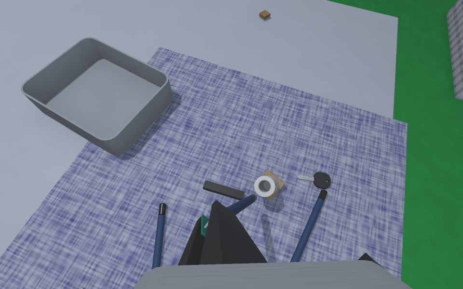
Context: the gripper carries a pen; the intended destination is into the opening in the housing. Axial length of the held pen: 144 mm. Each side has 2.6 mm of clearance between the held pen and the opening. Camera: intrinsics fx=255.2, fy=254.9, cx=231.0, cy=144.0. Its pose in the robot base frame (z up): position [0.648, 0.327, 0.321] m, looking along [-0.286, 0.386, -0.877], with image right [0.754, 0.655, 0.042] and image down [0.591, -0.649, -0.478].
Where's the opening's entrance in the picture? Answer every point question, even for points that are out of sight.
[264, 186]
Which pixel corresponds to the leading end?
[253, 198]
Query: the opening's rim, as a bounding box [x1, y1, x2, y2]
[258, 180, 270, 192]
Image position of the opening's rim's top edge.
[264, 180]
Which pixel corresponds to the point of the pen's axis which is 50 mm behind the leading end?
[242, 204]
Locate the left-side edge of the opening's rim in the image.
[258, 186]
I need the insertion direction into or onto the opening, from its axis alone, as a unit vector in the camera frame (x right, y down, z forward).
[0.27, 0.11, 0.96]
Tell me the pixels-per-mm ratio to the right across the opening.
0.9
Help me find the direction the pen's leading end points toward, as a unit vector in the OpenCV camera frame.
[0.27, 0.09, 0.96]
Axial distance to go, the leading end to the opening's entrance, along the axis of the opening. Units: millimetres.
Hard to tell from nearly end-on: about 0 to 28 mm. A side view would settle it.
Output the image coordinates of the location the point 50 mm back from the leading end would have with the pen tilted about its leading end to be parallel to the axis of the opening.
[242, 202]
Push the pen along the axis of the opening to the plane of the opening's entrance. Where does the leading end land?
[255, 197]
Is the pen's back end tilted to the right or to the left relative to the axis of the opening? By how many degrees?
0 degrees
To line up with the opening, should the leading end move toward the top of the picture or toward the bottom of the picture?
up
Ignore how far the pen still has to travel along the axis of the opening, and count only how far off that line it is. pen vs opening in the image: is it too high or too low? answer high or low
low
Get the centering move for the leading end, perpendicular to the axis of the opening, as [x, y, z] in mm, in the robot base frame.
[0.9, 14.5, 7.9]
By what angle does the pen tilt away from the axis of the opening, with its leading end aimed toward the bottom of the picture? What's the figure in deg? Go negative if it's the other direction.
-1
